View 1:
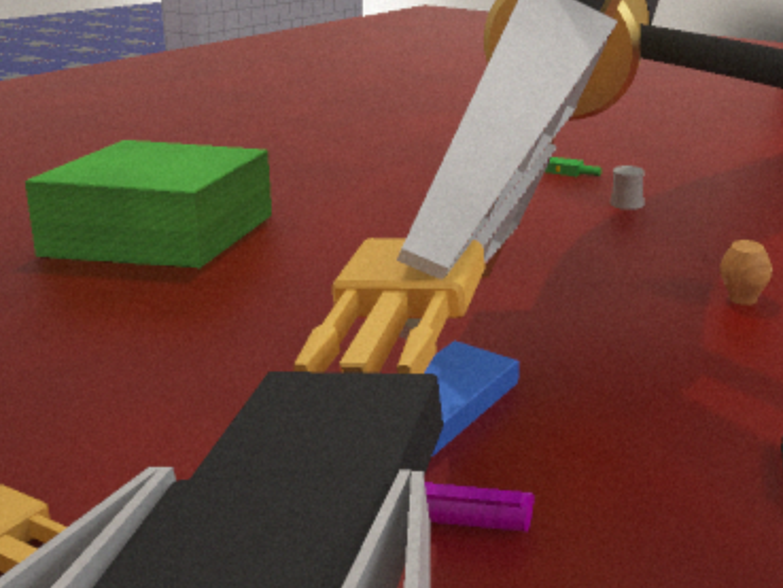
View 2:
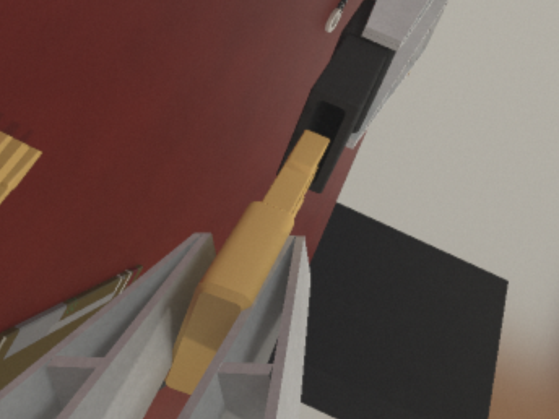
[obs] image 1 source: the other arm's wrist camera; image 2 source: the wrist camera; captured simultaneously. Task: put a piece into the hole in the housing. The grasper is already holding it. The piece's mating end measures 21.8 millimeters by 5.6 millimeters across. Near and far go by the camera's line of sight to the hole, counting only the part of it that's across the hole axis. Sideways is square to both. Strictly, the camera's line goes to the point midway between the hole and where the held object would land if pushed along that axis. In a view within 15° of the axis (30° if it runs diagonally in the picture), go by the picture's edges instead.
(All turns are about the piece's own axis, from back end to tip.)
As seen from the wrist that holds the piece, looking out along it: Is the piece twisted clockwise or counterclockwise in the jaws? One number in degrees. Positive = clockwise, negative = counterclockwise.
+26
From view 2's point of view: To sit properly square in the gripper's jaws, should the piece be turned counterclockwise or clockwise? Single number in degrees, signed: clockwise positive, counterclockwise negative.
-26
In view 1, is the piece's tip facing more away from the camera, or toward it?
toward
